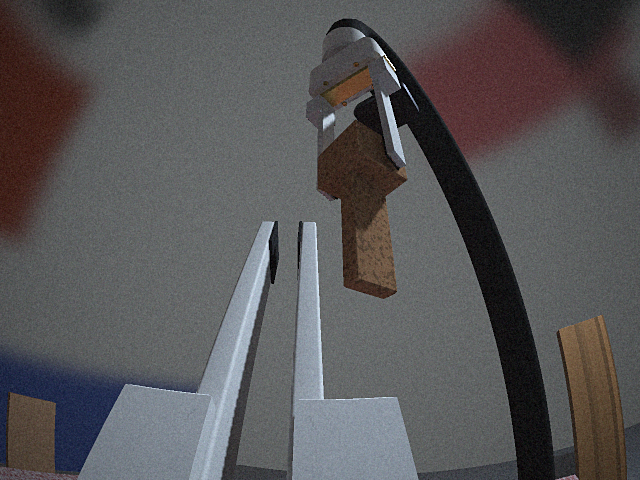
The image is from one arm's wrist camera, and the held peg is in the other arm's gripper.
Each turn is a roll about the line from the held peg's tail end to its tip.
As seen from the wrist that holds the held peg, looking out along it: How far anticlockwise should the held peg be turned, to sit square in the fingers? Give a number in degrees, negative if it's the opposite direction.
16

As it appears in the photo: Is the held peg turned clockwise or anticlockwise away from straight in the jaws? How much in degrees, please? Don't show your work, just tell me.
16° anticlockwise
